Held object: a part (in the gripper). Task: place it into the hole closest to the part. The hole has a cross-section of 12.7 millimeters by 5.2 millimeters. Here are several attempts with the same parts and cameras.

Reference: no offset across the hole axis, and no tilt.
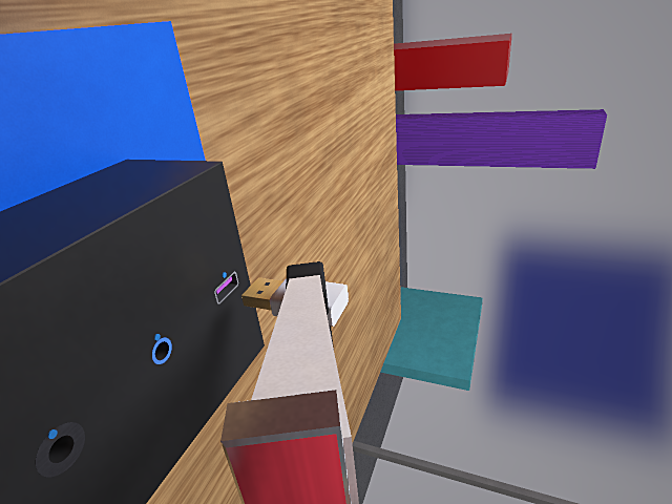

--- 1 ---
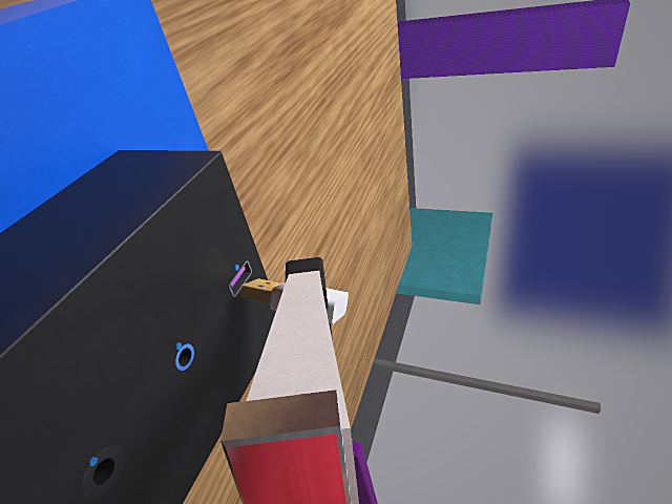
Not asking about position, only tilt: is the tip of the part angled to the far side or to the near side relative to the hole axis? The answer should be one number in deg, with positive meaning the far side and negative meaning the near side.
-4
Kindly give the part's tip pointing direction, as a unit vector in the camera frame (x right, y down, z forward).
[-0.93, -0.17, 0.31]

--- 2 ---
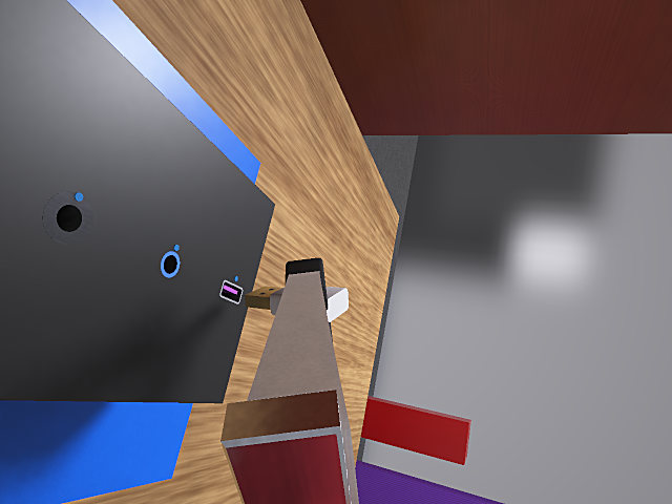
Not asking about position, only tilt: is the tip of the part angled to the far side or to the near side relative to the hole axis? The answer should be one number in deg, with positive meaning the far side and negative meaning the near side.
8
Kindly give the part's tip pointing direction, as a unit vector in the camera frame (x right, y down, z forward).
[-0.87, -0.03, 0.49]

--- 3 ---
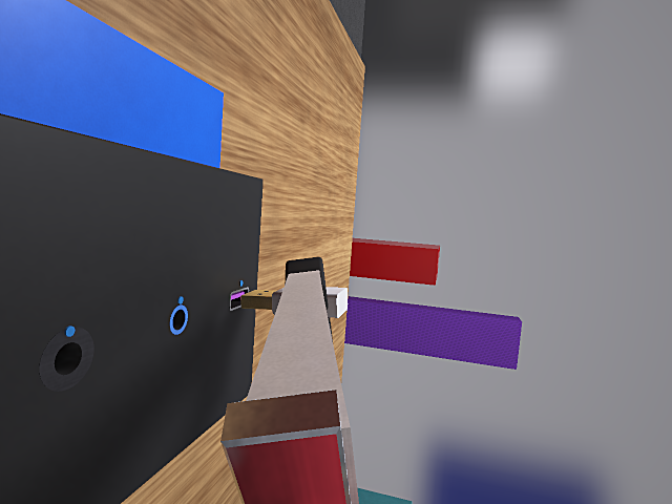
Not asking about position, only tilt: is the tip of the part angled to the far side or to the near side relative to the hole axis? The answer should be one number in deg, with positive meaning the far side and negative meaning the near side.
1
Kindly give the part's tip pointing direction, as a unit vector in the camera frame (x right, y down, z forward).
[-0.96, -0.01, 0.27]
